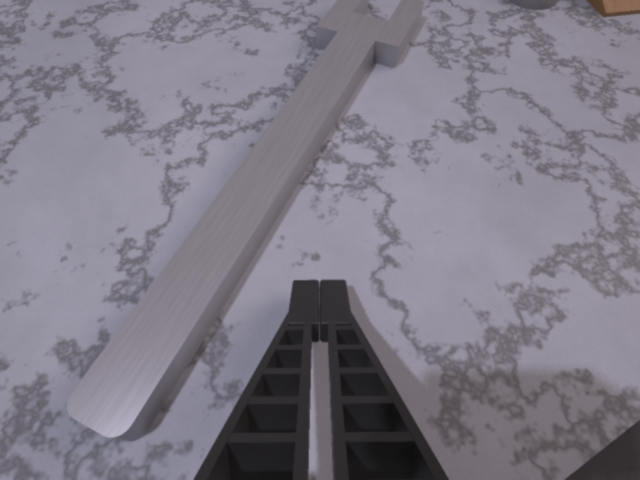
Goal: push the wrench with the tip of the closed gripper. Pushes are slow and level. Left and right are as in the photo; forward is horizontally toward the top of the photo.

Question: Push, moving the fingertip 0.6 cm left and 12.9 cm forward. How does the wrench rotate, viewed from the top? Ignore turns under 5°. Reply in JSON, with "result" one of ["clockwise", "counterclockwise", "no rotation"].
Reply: {"result": "no rotation"}

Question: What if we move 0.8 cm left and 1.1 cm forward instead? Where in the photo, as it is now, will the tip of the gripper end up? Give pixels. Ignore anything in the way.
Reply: [299, 264]
